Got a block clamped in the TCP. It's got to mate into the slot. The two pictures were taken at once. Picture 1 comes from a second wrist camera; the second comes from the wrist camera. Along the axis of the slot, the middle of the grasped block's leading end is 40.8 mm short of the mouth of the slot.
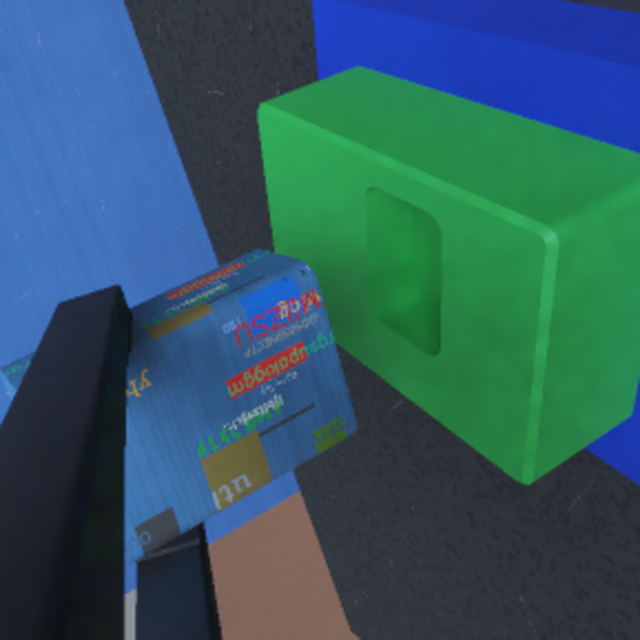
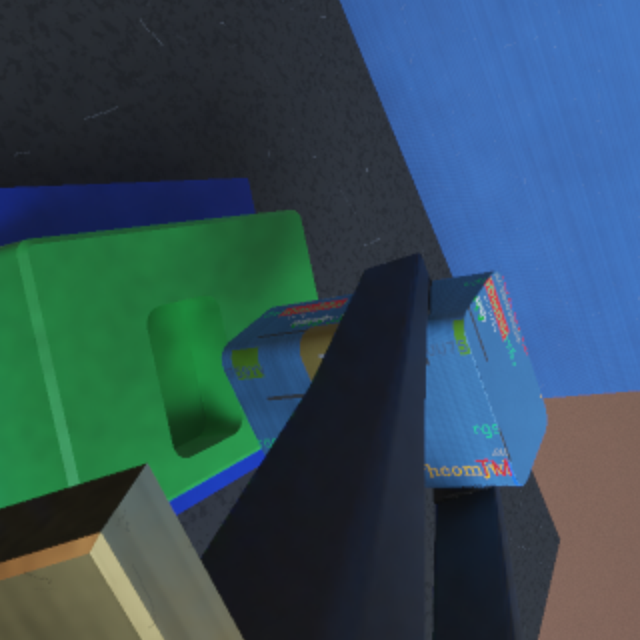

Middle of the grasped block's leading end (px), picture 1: [304, 339]
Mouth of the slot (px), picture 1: [402, 272]
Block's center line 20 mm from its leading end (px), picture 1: [232, 377]
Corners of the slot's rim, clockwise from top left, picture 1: [363, 181], [442, 219], [440, 363], [370, 315]
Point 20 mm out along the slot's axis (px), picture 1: [342, 303]
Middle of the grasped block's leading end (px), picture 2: [282, 397]
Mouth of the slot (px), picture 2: [197, 373]
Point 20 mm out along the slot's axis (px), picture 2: [248, 367]
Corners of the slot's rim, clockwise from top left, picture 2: [143, 309], [216, 292], [245, 428], [176, 464]
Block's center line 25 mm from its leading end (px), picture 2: [361, 389]
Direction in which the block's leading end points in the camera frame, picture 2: [-0.90, 0.17, 0.40]
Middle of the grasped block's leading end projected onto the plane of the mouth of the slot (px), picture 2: [170, 408]
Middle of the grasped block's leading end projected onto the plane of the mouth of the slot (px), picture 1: [436, 271]
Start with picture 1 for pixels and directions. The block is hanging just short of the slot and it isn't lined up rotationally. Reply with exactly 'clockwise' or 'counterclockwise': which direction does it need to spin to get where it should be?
clockwise
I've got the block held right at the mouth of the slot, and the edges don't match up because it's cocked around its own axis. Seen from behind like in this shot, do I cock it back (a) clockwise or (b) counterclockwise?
a
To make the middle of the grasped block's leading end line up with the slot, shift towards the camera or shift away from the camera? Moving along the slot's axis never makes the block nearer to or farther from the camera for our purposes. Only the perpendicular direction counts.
Away
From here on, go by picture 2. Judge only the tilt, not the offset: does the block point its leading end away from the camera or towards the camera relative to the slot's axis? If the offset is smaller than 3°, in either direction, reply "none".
none
